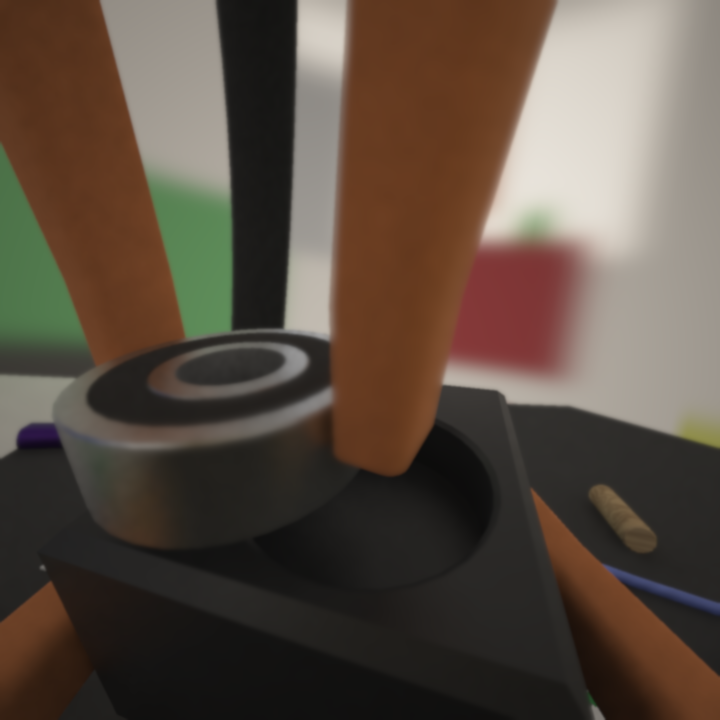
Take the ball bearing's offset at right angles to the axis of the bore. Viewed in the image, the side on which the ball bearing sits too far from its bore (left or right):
Left

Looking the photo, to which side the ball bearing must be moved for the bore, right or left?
Right
